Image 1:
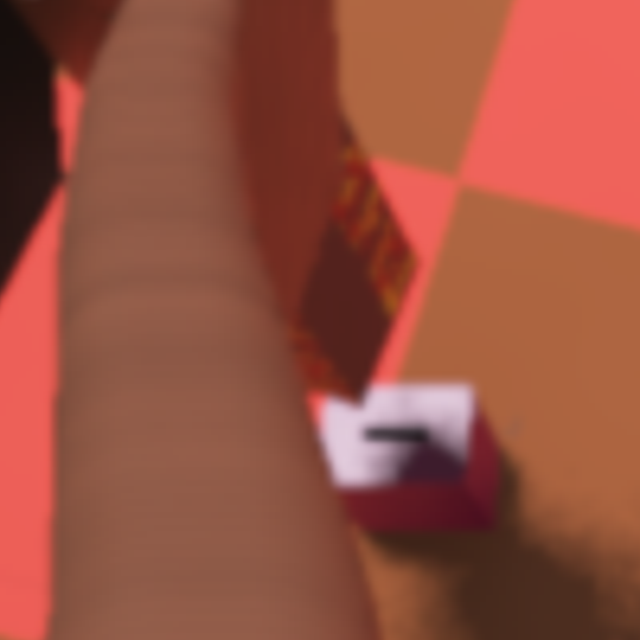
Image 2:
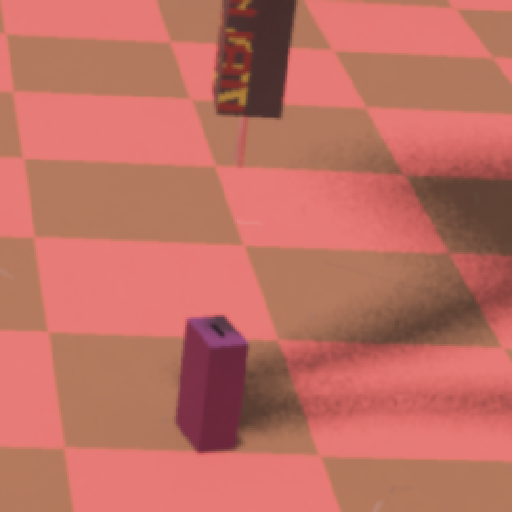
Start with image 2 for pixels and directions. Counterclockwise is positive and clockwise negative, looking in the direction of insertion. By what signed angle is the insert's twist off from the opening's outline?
-18°
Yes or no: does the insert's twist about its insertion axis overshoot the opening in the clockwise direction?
Yes
